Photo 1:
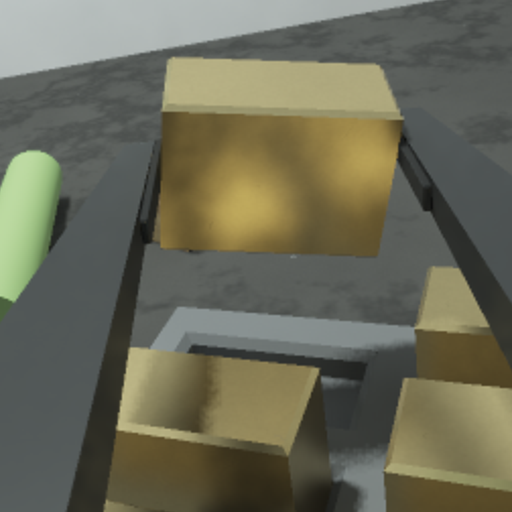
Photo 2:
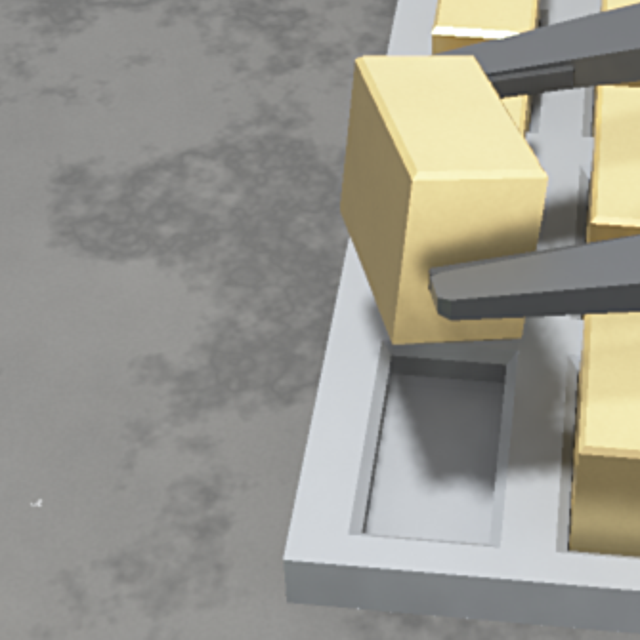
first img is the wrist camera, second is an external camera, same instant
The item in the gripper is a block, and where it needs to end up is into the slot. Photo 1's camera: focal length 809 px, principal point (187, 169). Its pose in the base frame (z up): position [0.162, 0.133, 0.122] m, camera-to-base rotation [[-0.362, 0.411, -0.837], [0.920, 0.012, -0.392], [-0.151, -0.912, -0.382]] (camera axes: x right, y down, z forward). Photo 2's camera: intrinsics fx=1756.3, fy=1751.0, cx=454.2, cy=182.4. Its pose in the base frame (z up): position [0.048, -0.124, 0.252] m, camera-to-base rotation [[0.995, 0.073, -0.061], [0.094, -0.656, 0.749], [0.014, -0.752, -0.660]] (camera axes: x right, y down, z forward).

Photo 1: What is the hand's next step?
Swing the block's top 10° left and 9° farther from the camera, pivoting on its lower end. Twist it 19° clockwise, as seen from its top. Shift the block 5.0 mm left and 1.1 mm closer to the camera. Then slide it straight in.

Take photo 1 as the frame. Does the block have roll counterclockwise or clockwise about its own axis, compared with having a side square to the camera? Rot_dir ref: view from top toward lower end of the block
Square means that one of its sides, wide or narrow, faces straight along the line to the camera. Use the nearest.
Counterclockwise
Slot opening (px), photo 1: (261, 375)
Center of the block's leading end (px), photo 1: (265, 223)
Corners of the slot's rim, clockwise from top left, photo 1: (190, 337), (367, 355), (347, 422), (154, 396)
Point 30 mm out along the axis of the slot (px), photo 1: (244, 254)
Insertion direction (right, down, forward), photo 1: [0.15, 0.91, 0.38]
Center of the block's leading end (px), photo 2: (425, 275)
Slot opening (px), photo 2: (437, 437)
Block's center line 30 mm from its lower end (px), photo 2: (446, 115)
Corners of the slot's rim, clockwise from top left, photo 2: (391, 348), (507, 357), (489, 537), (361, 526)
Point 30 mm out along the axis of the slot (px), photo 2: (439, 319)
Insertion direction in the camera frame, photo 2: [-0.01, 0.75, 0.66]
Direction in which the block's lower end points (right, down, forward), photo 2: [-0.12, 0.87, 0.48]
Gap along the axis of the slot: 35.8 mm
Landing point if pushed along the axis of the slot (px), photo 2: (424, 417)
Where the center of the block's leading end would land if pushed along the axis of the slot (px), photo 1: (284, 369)
